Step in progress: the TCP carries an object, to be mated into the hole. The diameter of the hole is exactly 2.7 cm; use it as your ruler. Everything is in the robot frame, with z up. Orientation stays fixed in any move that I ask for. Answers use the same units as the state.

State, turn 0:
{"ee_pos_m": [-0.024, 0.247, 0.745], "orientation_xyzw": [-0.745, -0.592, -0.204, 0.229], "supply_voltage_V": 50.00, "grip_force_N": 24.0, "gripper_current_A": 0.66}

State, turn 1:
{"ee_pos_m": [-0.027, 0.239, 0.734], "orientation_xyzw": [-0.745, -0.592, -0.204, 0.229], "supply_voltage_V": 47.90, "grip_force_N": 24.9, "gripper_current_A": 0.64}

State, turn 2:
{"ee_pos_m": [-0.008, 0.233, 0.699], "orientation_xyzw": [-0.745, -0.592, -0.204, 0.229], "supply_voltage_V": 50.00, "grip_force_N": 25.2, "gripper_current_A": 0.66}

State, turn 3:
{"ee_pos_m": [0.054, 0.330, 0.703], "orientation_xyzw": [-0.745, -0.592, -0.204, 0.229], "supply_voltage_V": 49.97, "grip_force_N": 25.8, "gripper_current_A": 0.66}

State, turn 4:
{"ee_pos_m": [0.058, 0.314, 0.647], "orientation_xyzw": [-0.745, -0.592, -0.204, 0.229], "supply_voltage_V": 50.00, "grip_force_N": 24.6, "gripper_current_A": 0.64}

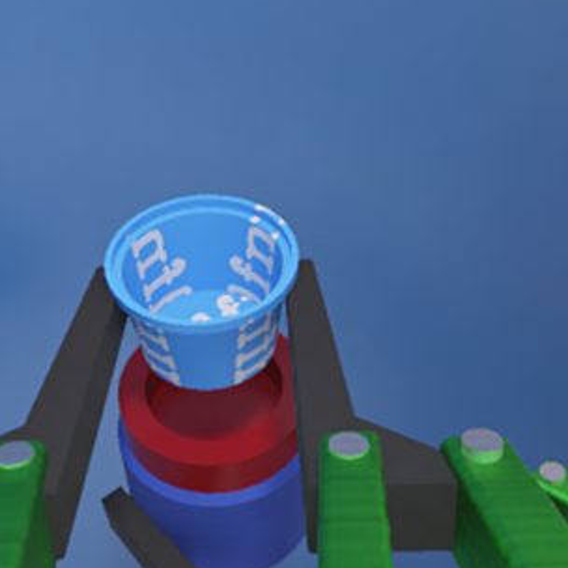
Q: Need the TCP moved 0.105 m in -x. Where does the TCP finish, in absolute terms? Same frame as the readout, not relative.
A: [-0.047, 0.314, 0.647]

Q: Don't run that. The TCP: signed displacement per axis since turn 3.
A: [0.004, -0.016, -0.056]
